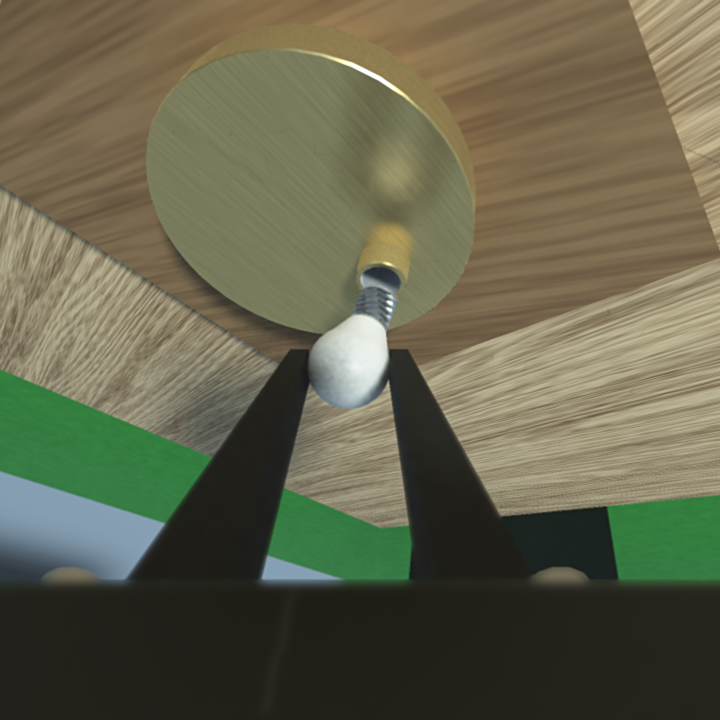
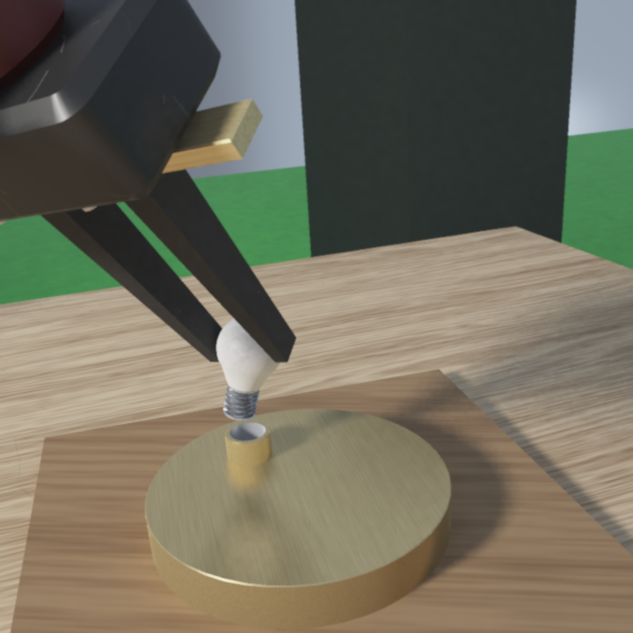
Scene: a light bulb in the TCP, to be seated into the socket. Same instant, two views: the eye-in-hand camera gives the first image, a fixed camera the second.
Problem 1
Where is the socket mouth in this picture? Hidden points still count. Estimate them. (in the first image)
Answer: [380, 282]
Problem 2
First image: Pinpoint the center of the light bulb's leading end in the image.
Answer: [380, 296]
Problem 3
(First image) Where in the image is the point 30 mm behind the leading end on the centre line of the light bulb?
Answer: [344, 378]
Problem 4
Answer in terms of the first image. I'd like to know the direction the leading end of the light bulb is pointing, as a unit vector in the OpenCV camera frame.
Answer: [0.36, -0.84, 0.41]
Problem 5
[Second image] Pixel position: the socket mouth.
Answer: [247, 431]
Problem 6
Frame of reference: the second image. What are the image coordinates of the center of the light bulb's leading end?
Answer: [239, 413]
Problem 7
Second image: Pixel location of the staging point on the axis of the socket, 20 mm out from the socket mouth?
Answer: [242, 382]
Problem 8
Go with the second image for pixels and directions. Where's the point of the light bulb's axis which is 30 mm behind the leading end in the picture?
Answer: [252, 338]
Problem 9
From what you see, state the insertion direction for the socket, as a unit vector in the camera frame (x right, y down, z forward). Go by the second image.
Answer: [0.06, 0.93, 0.36]
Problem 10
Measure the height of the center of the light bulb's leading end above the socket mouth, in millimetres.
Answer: 8.6 mm
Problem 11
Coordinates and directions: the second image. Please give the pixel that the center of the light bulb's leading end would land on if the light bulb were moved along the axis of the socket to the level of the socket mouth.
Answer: [241, 434]
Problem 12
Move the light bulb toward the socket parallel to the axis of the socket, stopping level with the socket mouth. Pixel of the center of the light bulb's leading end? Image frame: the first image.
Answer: [384, 276]
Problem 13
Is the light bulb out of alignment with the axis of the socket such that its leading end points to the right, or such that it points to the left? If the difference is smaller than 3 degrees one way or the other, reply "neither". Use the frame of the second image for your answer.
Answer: Left
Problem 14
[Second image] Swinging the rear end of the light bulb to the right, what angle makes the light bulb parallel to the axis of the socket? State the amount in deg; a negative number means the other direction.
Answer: -14
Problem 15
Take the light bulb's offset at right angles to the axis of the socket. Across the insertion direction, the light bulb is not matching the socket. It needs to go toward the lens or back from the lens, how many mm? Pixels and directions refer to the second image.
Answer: Back from the lens, 1.5 mm.
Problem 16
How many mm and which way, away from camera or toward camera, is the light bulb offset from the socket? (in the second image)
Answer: 1.5 mm toward the camera.
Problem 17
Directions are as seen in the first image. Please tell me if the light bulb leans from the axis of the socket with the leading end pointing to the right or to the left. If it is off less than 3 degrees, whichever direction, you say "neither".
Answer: Right
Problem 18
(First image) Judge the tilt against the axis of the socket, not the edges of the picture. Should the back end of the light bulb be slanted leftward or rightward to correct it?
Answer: It should be slanted rightward.
